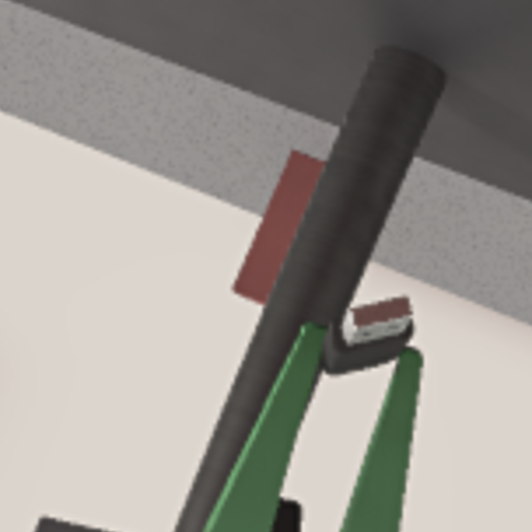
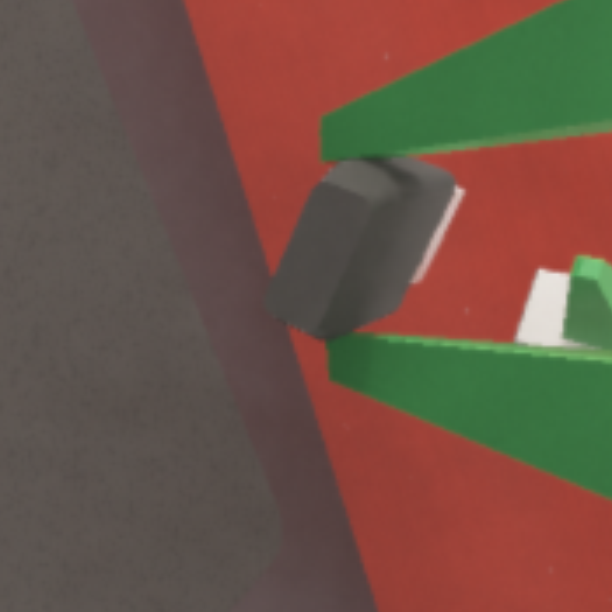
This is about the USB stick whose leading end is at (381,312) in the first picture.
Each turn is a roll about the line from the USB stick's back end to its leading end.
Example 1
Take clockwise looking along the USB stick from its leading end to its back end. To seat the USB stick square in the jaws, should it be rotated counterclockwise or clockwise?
Clockwise
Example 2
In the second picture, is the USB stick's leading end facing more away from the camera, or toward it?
Away
